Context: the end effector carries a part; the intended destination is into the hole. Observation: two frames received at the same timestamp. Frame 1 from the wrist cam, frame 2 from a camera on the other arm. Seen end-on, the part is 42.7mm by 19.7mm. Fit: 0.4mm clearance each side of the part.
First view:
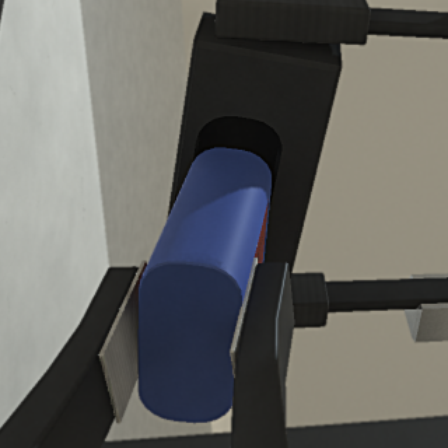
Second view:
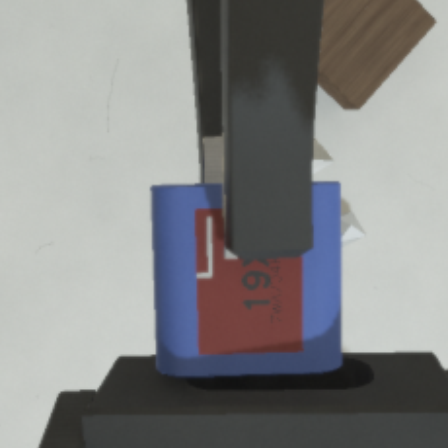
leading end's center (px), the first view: (228, 220)
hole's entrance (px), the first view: (230, 192)
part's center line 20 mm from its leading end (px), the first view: (211, 274)
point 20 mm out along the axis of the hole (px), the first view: (222, 244)
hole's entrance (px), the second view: (279, 372)
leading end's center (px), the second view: (248, 363)
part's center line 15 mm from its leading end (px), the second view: (247, 300)
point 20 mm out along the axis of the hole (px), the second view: (277, 290)
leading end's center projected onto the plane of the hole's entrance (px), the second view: (249, 374)
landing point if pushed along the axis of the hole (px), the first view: (229, 214)
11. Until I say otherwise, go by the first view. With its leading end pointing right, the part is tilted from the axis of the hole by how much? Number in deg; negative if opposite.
+5
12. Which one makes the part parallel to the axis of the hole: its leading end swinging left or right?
left
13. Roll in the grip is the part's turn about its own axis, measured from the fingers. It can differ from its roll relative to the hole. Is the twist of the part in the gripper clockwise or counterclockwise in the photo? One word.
clockwise
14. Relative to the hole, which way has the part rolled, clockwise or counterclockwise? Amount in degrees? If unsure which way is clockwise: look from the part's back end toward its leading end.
counterclockwise, 5 degrees
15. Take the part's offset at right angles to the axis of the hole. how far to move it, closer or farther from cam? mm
closer, 7.0 mm
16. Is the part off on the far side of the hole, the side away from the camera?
Yes
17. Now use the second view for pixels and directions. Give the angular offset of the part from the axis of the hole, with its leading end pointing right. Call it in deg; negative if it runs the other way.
-1
